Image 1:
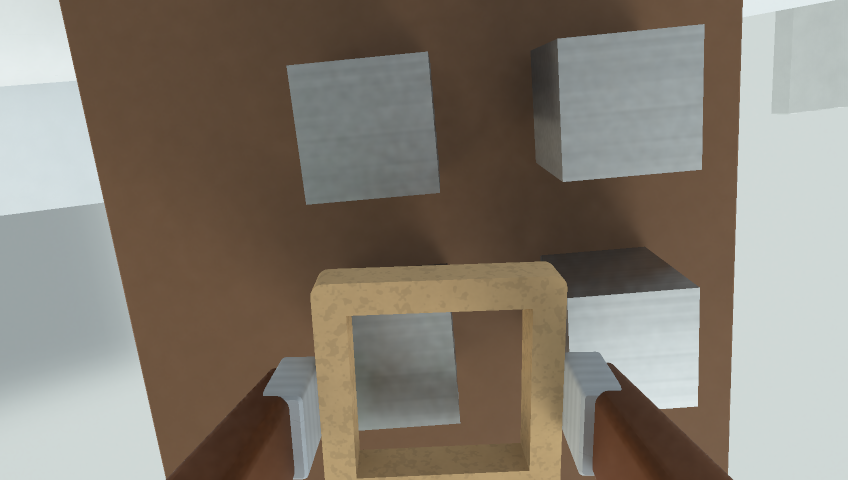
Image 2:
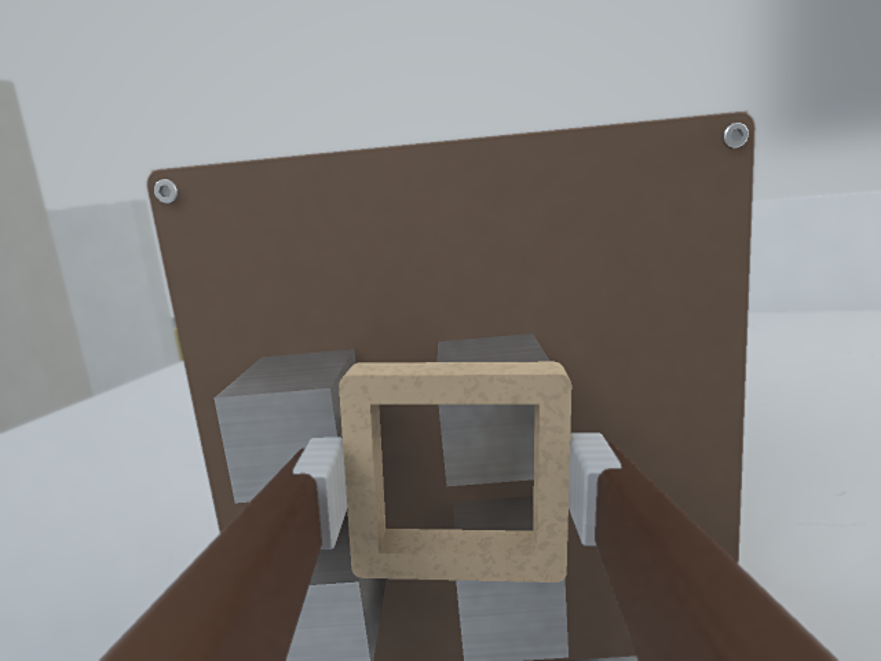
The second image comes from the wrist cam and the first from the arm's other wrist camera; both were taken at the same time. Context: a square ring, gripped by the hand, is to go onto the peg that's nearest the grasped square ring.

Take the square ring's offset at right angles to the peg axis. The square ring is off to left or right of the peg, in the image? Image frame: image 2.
Left
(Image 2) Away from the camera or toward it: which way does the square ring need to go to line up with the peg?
toward
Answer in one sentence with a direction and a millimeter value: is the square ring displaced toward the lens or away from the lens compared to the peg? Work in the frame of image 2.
It is displaced 2.4 mm away from the lens.
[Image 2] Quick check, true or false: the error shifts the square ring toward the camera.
False
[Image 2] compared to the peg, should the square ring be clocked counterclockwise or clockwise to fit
counterclockwise
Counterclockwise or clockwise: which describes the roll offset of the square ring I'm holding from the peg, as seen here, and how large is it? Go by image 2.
Clockwise, 4°.
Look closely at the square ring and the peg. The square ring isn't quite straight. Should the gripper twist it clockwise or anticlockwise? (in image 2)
anticlockwise
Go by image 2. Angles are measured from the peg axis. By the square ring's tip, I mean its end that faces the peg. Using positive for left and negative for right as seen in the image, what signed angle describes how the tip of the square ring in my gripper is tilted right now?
-3°
